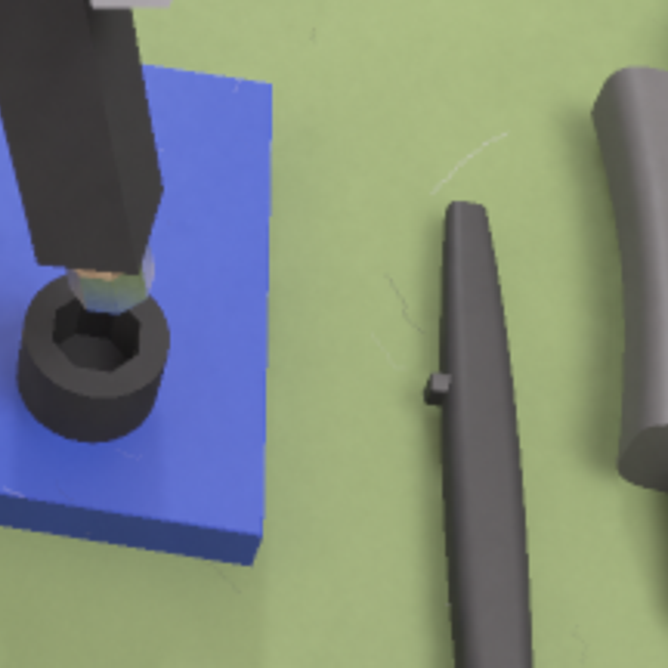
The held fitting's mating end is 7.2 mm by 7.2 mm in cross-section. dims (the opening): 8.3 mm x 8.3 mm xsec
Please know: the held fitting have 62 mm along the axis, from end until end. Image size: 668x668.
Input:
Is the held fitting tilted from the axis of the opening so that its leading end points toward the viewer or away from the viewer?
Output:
Toward
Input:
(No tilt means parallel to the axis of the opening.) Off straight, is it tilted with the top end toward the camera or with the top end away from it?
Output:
Top away
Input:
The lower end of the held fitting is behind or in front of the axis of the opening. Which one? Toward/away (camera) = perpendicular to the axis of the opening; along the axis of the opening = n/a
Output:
In front
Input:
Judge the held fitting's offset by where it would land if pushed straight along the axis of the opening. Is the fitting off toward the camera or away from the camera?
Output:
toward the camera
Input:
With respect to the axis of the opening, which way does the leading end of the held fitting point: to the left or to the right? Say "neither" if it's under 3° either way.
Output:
Right
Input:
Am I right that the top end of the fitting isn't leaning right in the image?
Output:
Yes
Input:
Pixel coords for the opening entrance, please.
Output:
[97, 331]
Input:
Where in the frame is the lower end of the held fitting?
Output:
[113, 282]
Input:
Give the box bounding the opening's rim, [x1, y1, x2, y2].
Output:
[52, 293, 141, 371]
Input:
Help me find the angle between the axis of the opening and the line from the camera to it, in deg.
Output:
34°
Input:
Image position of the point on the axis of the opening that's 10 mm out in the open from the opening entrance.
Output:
[109, 270]
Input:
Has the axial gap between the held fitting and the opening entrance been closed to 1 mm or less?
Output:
No
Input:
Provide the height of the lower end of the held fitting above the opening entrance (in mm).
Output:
12 mm
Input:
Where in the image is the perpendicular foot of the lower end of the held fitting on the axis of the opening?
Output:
[112, 260]
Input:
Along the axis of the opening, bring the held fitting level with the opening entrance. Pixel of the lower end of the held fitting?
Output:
[97, 354]
